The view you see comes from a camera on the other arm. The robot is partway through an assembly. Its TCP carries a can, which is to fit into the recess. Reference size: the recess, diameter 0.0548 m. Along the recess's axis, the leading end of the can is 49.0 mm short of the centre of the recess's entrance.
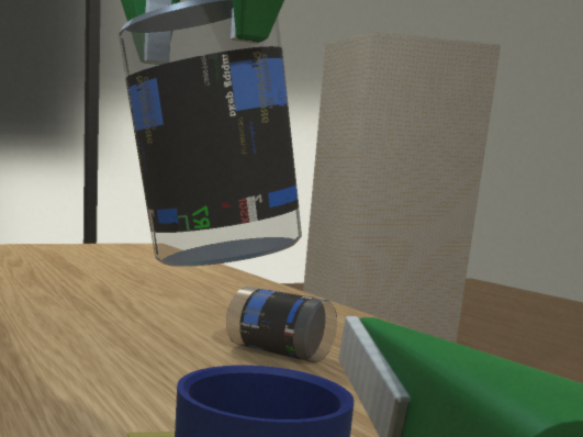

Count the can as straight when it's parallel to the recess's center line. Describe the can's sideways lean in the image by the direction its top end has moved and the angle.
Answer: Left, 11°

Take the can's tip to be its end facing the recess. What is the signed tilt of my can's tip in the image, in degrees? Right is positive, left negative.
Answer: 11°

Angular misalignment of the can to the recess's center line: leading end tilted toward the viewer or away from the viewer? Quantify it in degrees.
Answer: away, 3°

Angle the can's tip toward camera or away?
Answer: toward

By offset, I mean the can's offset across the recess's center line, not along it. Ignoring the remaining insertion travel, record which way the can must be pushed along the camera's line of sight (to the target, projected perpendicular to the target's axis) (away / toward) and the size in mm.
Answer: Toward, 9.6 mm

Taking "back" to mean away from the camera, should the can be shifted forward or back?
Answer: forward

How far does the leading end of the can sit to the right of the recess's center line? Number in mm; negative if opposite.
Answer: -16.4

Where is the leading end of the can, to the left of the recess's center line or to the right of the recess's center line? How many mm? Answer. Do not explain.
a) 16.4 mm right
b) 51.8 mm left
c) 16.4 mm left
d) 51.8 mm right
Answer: c
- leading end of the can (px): [227, 250]
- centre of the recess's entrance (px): [263, 390]
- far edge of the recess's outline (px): [262, 368]
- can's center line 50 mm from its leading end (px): [208, 109]
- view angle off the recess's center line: 72°
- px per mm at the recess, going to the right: 2.8
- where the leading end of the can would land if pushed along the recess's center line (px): [219, 378]
